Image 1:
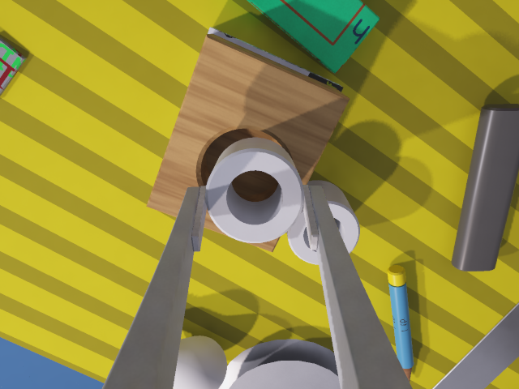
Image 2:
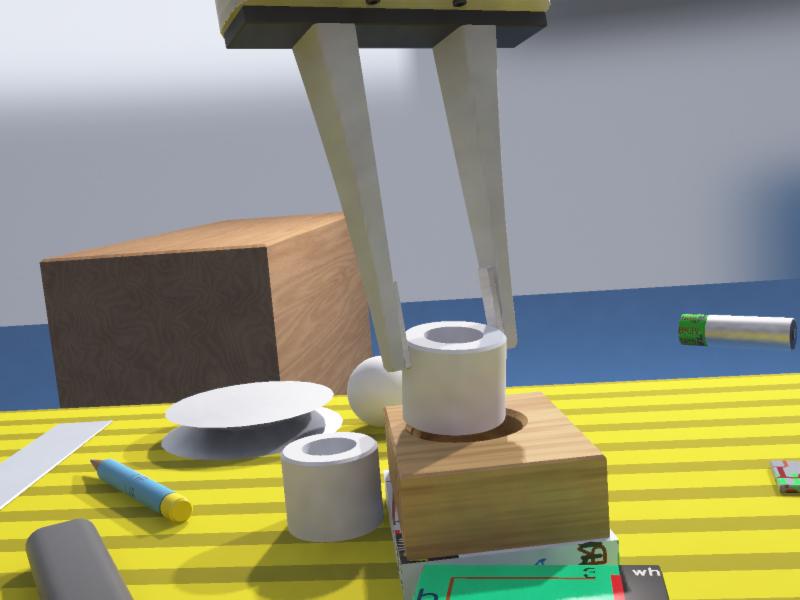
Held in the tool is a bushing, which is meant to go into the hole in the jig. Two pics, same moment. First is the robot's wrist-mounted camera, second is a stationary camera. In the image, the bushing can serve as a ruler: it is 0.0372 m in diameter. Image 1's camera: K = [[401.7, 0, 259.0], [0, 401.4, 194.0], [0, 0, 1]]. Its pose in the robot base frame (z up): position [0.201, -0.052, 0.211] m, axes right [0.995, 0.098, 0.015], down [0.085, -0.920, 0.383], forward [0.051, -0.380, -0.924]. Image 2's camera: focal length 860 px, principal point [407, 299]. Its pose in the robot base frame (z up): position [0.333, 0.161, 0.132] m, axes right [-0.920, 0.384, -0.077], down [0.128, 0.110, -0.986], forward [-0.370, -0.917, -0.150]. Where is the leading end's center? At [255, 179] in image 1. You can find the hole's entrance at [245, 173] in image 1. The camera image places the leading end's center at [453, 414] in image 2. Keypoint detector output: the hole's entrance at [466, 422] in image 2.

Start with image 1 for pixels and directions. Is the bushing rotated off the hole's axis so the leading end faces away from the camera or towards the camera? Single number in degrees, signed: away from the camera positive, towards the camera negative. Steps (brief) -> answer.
If it were straight, the bushing would be seen about 20° from end-on
It's seen about 14° from end-on
Its back end leans 20 - 14 = 6° towards the camera, so its leading end points away from the camera
=> 6
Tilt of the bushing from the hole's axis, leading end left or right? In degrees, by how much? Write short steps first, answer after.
Leading end at [255, 179]
30 mm back along its center line: [254, 197]
If it were straight, that would be at [255, 206]
The difference has a component of 0.9 px left
At about 2.67 px/mm, that's 0.9 / 2.67 = 0.3 mm
Its back end leans asin(0.3 / 30) = 1° that way, so its leading end points right
=> Right, 1 degree
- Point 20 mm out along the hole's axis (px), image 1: [244, 190]
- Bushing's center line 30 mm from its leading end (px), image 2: [453, 335]
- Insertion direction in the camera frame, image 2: [0.08, 0.99, 0.15]
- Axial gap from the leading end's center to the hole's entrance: 3.7 mm
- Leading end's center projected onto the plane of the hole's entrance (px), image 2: [454, 424]
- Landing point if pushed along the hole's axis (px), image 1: [255, 176]
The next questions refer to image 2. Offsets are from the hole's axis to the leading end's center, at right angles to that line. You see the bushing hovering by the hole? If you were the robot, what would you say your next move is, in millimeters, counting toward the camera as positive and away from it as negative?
-1.2 mm
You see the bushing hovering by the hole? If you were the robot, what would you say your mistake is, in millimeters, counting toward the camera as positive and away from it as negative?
+1.2 mm
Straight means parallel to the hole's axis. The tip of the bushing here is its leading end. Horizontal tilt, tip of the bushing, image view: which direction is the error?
Left
